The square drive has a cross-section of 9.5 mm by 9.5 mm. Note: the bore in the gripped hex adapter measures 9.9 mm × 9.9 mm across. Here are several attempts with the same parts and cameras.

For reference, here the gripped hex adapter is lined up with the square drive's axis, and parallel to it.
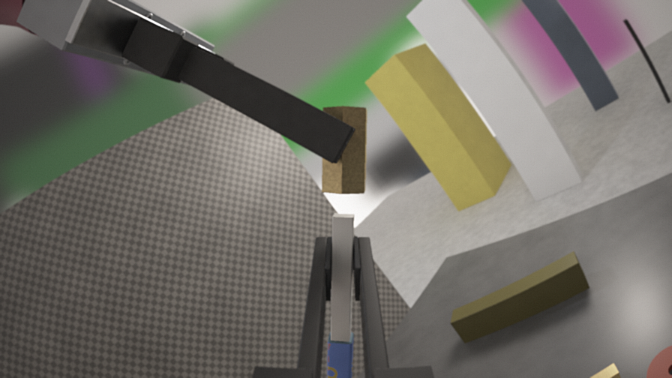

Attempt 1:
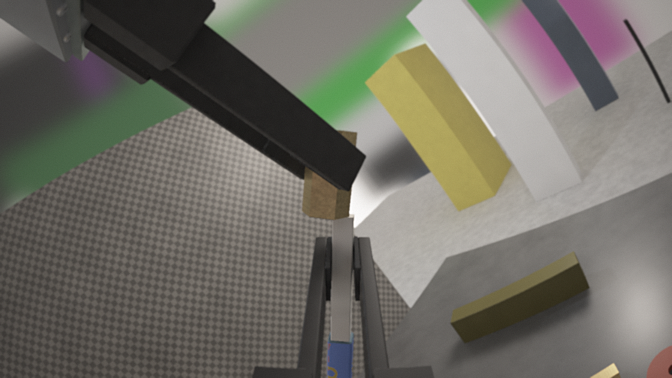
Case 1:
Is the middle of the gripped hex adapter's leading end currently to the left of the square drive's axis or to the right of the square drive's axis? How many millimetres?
Left, 8.4 mm
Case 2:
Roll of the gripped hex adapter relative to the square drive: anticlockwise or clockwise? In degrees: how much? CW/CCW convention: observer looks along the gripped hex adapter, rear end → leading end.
Anticlockwise, 30 degrees
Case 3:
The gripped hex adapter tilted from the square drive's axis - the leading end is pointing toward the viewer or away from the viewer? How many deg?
Away, 2 degrees
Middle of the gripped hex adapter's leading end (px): [325, 214]
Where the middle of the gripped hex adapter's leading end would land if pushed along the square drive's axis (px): [325, 216]

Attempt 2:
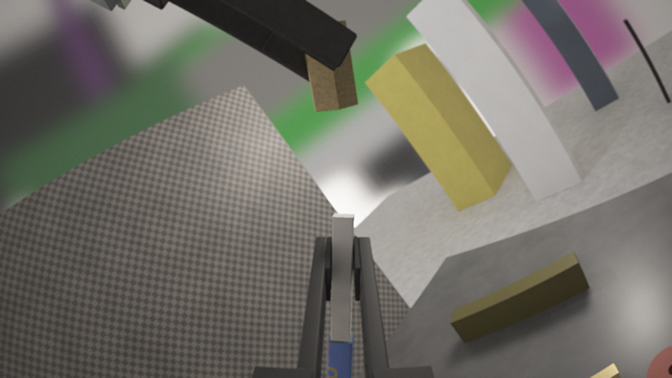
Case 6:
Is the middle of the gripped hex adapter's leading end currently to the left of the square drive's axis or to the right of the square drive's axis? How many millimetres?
Left, 4.5 mm
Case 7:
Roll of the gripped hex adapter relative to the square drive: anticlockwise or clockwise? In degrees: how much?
Anticlockwise, 15 degrees
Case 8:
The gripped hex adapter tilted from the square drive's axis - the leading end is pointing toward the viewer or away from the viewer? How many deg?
Away, 16 degrees
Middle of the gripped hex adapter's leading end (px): [335, 106]
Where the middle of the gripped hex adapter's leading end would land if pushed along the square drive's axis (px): [333, 214]

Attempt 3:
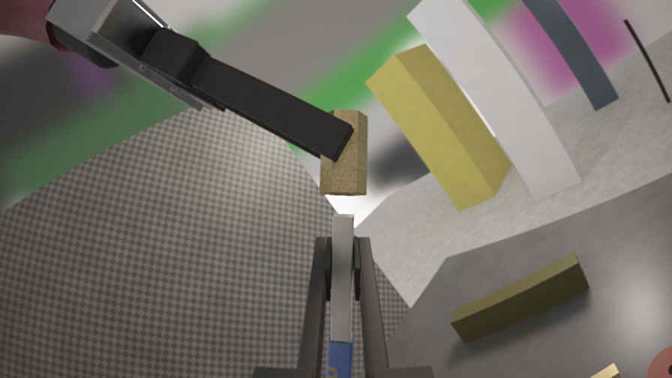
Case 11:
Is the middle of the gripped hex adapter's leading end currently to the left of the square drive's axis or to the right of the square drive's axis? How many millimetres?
Left, 0.6 mm
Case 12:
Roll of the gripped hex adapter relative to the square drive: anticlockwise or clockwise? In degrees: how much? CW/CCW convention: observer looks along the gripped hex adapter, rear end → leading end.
Clockwise, 21 degrees
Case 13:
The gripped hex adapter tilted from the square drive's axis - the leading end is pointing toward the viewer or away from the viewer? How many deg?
Toward, 12 degrees
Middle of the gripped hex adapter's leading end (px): [342, 194]
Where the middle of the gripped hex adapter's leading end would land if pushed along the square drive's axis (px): [342, 214]

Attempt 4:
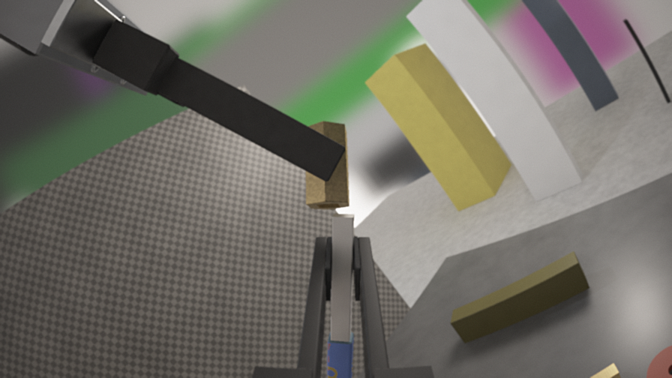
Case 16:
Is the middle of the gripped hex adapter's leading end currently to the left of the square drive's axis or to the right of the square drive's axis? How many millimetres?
Left, 7.0 mm
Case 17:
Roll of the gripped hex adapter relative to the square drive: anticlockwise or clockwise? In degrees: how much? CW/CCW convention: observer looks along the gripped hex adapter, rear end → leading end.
Anticlockwise, 1 degree
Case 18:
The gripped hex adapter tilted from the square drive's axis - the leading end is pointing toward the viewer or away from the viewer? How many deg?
Toward, 20 degrees
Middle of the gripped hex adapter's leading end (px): [328, 205]
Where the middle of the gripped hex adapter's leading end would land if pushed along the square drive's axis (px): [328, 214]
